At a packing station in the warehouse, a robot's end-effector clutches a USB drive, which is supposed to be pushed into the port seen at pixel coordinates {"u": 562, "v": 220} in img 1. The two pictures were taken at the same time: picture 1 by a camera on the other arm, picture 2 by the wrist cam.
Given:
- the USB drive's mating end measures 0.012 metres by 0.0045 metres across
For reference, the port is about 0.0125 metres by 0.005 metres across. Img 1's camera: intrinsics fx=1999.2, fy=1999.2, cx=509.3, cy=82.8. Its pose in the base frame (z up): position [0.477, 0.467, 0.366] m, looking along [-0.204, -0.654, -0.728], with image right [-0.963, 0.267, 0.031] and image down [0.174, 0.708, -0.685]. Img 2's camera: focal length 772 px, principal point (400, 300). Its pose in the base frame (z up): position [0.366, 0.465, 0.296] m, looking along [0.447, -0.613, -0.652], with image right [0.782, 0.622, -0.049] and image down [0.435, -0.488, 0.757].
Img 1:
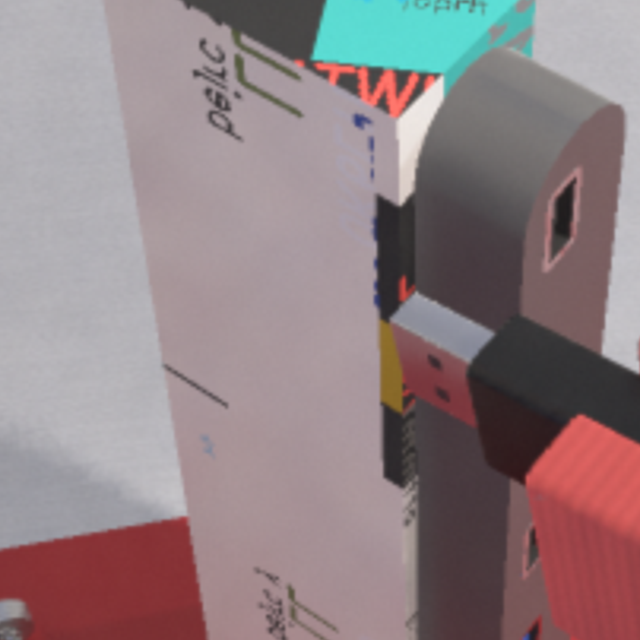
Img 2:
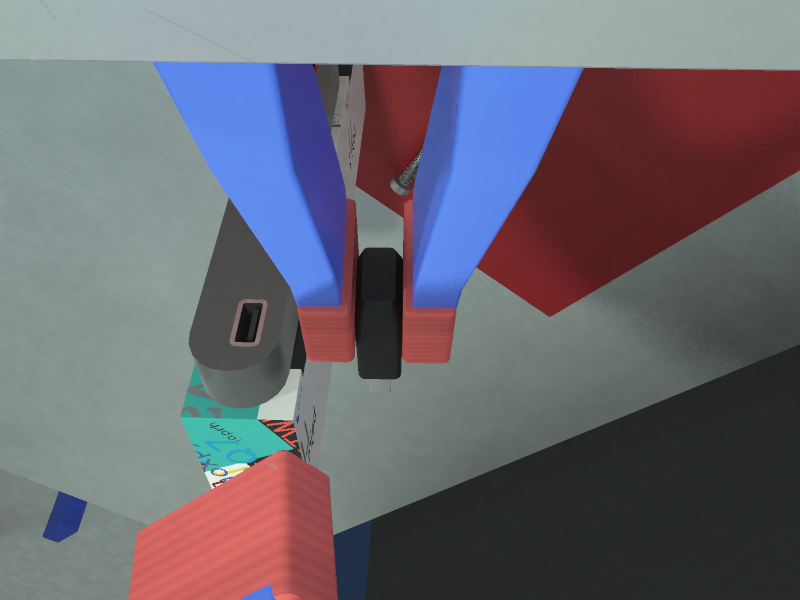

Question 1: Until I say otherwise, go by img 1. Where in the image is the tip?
(410, 341)
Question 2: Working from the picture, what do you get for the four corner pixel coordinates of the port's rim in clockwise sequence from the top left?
(576, 173), (570, 239), (548, 265), (553, 199)
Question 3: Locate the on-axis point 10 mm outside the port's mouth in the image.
(631, 258)
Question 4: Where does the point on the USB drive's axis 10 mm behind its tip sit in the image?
(484, 380)
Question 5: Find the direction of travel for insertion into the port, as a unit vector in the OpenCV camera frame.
[-0.82, -0.43, 0.37]
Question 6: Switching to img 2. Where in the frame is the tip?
(381, 369)
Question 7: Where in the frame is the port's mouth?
(249, 322)
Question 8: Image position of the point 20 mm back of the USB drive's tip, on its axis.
(380, 325)
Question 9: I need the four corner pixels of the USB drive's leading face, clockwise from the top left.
(372, 345), (391, 346), (390, 393), (370, 392)
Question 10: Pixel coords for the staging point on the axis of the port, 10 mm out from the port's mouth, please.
(241, 295)
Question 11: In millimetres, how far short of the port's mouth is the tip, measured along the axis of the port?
2 mm
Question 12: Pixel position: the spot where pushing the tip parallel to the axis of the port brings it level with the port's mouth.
(381, 374)
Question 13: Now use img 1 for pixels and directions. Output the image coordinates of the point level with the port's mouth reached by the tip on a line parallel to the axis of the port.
(393, 331)
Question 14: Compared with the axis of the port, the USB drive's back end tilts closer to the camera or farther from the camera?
Closer
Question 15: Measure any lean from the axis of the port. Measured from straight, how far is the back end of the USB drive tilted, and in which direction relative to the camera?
9°, toward the camera
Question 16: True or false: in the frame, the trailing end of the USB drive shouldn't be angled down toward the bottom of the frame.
False
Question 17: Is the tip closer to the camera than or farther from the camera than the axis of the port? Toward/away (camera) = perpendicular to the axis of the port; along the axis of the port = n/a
Closer
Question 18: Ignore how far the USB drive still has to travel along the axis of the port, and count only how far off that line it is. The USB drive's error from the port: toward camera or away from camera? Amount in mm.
Toward camera, 31 mm.
